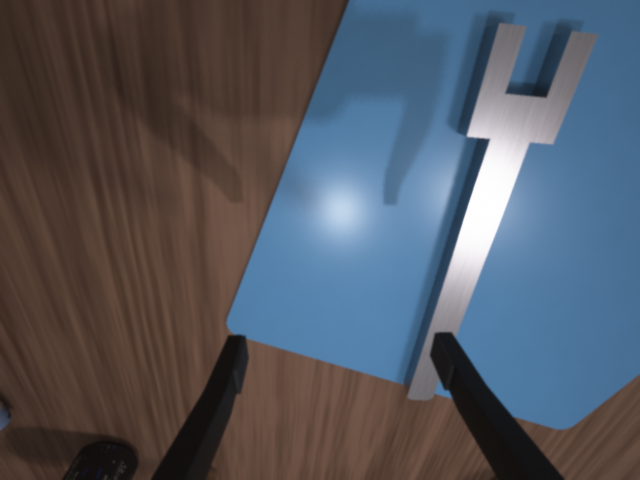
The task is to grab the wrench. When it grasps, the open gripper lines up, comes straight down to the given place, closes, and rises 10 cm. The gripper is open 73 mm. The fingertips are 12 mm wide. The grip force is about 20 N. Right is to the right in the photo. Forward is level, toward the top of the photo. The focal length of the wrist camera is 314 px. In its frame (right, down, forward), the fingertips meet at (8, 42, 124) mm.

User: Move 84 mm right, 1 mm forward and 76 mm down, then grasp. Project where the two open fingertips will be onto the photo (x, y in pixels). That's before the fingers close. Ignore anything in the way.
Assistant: (408, 248) and (526, 247)

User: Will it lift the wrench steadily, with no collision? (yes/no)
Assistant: yes
